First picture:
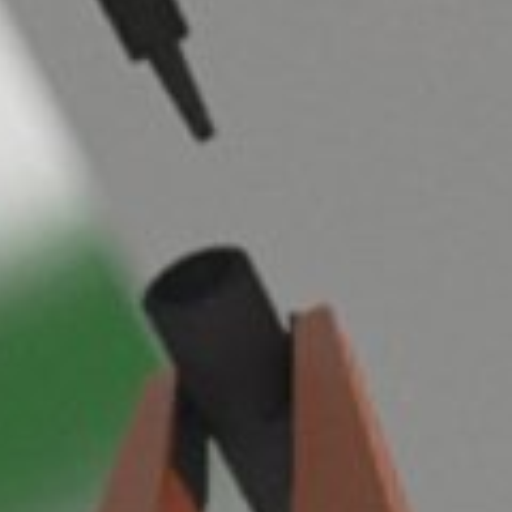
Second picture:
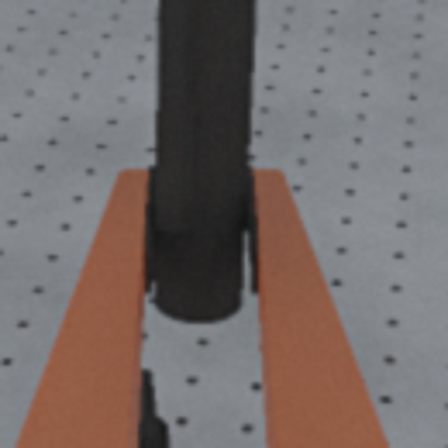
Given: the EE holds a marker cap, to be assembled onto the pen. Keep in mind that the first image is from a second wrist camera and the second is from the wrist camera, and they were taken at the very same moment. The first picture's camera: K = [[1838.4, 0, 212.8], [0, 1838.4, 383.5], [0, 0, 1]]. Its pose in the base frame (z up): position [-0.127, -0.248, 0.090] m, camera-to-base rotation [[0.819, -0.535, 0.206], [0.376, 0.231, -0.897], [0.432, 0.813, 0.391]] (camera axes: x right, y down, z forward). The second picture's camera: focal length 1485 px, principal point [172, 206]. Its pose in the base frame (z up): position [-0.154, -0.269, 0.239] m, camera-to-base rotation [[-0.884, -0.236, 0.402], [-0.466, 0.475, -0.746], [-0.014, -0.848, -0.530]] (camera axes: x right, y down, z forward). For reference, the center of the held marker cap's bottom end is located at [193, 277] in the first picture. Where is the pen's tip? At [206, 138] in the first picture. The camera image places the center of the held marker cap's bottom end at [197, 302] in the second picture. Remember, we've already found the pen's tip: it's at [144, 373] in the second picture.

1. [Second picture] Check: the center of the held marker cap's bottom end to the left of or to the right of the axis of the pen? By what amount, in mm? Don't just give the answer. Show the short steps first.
Leading end at [197, 302], pen at [144, 373]
Gap along the axis ≈ 10.4 mm
Pushed straight on, it lands at [198, 376]
Its miss has a component of 53.5 px to the right
Scale that way ≈ 8.68 px/mm
Offset = 53.5 / 8.68 = 6.2 mm
Answer: 6.2 mm right
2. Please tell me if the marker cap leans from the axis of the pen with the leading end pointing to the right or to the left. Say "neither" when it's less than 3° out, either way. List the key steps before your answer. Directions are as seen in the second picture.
Leading end at [197, 302]
30 mm back along its center line: [206, 48]
If it were straight, that would be at [196, 60]
The difference has a component of 10.6 px to the right
At about 9.85 px/mm, that's 10.6 / 9.85 = 1.1 mm
Its back end leans asin(1.1 / 30) = 2° that way, so its leading end points to the left
Answer: neither
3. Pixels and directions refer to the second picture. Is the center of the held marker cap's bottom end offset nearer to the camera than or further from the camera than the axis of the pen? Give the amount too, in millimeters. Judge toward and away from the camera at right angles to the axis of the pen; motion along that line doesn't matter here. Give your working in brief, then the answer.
The second picture: leading end at [197, 302], pen at [144, 373]
The first picture: leading end at [193, 277], pen at [206, 138]
Let g be the gap along the axis, d the offset away from the second picture's camera, and s the offset to the right in the second picture
s ≈ 6.2 mm
In the second picture it looks 7.6 mm out along the axis: 0.78 g + 0.62 d - 0.01 s = 7.6
In the first picture it looks 9.9 mm out along the axis: 0.96 g - 0.27 d - 0.06 s = 9.9
Solving: g = 10.5 mm, d = -0.8 mm
Answer: 0.8 mm nearer
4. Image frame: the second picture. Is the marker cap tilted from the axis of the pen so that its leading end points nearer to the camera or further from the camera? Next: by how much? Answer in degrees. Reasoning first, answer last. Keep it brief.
If it were straight, the marker cap would be seen about 54° from end-on
It's seen about 60° from end-on
Its back end leans 60 - 54 = 6° further from the camera, so its leading end points nearer to the camera
Answer: 6° nearer
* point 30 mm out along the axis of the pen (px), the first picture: [354, 433]
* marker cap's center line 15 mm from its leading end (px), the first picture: [263, 414]
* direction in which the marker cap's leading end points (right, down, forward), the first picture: [-0.40, -0.77, -0.49]
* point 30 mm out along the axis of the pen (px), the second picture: [137, 147]
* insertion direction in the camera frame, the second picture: [0.01, 0.85, 0.53]
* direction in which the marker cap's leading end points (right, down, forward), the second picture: [-0.02, 0.90, 0.44]
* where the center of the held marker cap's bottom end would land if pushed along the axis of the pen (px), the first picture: [138, 171]
